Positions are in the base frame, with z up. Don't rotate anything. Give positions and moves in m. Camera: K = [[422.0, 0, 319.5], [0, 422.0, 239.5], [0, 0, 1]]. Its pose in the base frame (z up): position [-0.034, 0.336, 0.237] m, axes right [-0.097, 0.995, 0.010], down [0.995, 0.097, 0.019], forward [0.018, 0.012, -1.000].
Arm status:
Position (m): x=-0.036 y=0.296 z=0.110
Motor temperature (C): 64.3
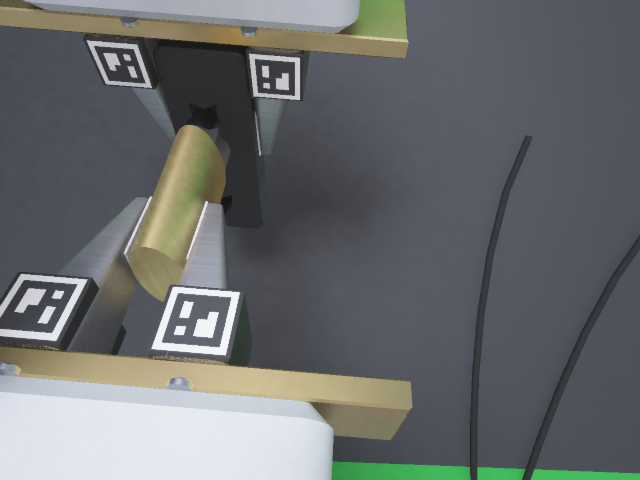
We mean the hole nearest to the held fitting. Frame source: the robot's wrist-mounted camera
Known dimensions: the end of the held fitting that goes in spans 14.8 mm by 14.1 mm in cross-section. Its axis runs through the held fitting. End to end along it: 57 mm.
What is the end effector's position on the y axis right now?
0.296 m
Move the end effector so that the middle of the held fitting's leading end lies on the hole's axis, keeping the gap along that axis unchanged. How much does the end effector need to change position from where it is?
x=-0.002 y=-0.003 z=0.002
